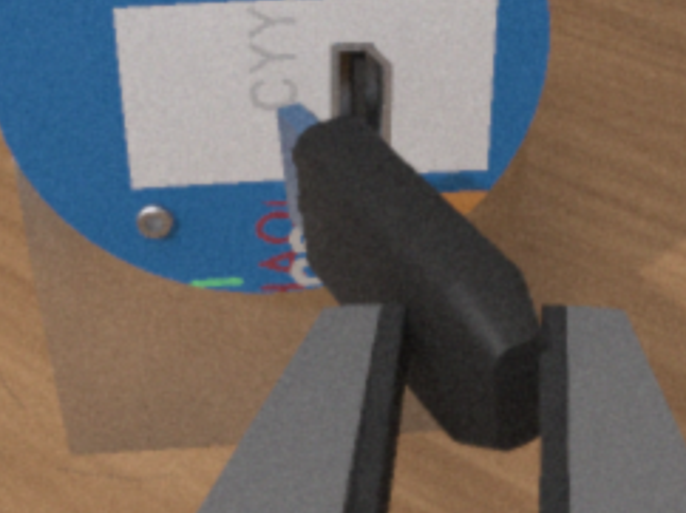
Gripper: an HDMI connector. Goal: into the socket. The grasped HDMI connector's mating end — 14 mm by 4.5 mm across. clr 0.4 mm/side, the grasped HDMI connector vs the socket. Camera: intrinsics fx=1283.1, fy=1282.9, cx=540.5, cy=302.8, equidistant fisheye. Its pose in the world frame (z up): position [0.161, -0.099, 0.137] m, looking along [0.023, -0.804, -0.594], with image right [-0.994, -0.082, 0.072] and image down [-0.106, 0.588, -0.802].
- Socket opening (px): (361,106)
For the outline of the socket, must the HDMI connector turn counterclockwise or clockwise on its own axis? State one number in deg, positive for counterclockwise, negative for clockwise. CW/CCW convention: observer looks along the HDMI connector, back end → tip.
-4
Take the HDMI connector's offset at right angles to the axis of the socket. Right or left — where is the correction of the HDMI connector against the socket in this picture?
Right
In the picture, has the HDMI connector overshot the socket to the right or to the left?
It has overshot to the left.
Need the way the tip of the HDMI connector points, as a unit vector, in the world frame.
[0.60, -0.80, -0.02]
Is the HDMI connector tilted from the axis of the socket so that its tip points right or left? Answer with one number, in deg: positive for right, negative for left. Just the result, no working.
-21
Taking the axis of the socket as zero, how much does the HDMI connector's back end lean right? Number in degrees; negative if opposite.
21
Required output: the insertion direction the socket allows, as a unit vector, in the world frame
[0.28, -0.96, 0.00]
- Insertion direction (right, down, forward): [-0.20, -0.59, 0.78]
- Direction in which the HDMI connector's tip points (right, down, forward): [-0.54, -0.51, 0.67]
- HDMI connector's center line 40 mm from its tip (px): (482,355)
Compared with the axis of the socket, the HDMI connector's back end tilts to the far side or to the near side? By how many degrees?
Far side, 1°
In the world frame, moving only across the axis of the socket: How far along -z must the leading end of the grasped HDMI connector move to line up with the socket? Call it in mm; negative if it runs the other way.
0.0
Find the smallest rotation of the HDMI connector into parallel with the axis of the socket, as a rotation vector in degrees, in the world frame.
[-1, 0, -21]
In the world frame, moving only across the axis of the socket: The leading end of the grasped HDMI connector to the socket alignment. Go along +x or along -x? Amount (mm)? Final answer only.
-x, 7.4 mm
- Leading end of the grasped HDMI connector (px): (300,158)
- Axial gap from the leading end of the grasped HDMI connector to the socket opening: 11.5 mm
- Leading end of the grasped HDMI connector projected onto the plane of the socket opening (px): (296,109)
